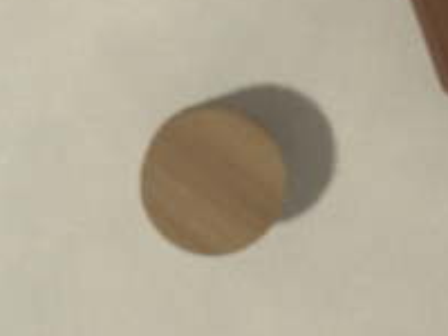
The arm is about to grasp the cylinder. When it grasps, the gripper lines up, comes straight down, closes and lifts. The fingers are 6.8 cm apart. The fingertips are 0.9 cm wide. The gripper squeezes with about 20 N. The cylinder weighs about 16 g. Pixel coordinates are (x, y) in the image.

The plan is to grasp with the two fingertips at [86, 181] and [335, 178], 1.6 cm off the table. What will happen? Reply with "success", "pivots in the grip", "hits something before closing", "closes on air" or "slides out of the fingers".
success
